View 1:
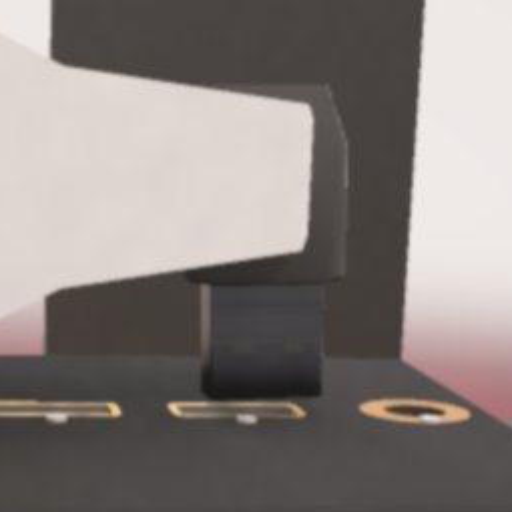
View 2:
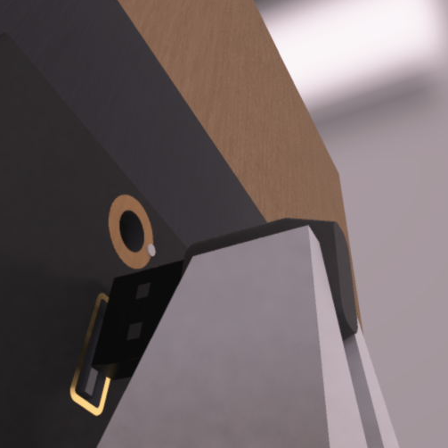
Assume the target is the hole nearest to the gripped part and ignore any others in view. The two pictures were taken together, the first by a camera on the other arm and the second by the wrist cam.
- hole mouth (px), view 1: (236, 410)
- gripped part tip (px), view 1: (261, 395)
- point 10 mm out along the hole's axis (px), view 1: (240, 314)
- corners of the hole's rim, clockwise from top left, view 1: (174, 405), (289, 406), (299, 415), (181, 414)
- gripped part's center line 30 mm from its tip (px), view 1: (265, 101)
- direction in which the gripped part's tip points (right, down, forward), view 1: [-0.01, 0.98, 0.21]
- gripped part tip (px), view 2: (112, 326)
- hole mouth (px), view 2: (99, 350)
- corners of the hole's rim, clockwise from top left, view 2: (101, 297), (121, 315), (98, 409), (73, 392)
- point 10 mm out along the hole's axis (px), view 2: (168, 334)
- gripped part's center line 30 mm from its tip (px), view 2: (331, 277)
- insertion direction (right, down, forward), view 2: [-0.91, 0.31, 0.27]
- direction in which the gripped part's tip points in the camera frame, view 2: [-0.90, 0.30, 0.31]
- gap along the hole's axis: 1.4 mm
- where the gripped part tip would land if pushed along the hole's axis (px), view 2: (103, 329)
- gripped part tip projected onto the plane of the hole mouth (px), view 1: (260, 409)
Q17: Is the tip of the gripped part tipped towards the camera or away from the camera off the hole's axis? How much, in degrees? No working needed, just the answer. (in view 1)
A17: towards, 1°
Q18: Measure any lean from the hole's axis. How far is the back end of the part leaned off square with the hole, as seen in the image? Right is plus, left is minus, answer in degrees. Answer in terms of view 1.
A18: -2°
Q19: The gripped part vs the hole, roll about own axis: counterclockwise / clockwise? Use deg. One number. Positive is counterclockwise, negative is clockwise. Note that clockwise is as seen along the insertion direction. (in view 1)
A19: 3
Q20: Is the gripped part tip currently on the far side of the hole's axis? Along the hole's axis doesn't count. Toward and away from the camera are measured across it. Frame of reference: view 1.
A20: yes
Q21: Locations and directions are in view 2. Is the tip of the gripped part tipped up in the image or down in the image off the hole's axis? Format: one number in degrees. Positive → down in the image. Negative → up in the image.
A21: -1
